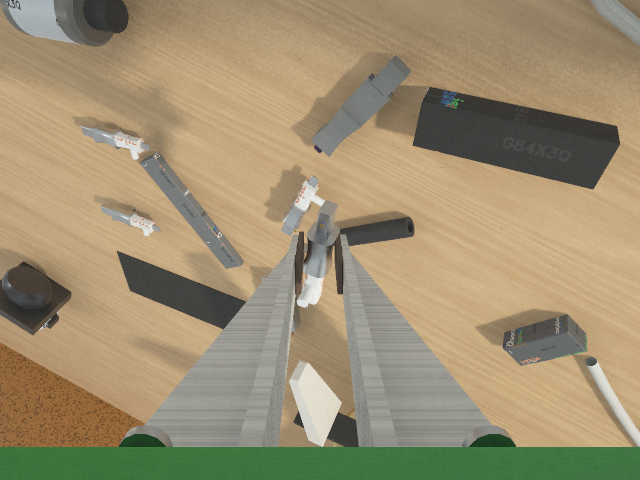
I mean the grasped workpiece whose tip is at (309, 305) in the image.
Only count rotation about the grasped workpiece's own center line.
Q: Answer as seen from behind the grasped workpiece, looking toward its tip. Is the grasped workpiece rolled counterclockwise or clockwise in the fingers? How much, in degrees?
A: clockwise, 21 deg
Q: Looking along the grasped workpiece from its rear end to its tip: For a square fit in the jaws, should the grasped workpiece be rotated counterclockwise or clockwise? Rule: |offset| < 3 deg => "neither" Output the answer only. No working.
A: counterclockwise
